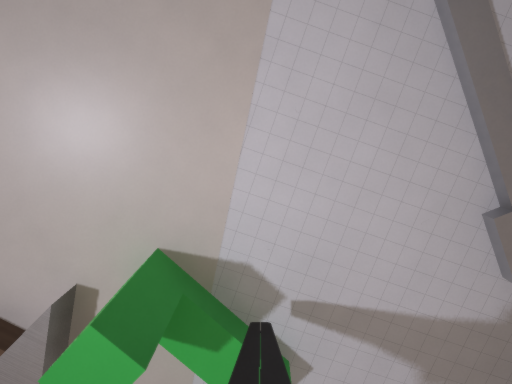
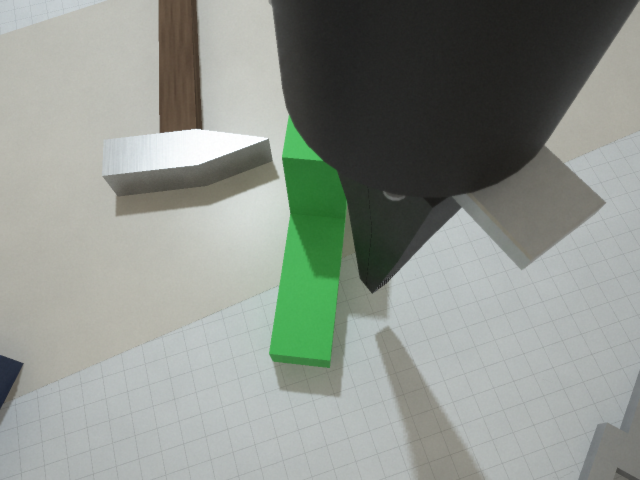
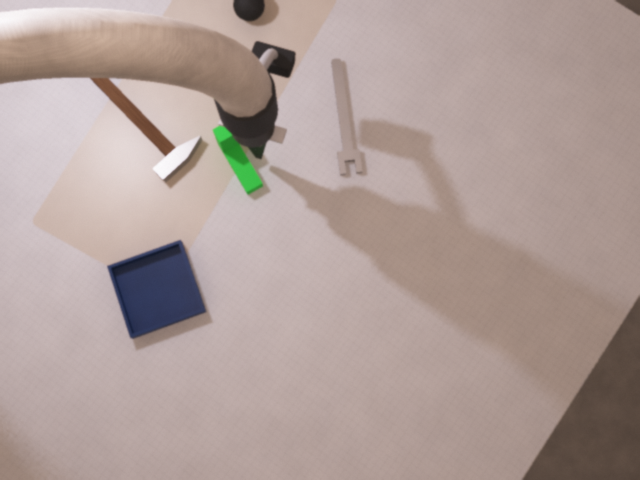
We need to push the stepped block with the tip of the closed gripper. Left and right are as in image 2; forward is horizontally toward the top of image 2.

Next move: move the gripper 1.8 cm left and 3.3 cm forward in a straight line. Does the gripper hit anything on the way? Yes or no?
Yes
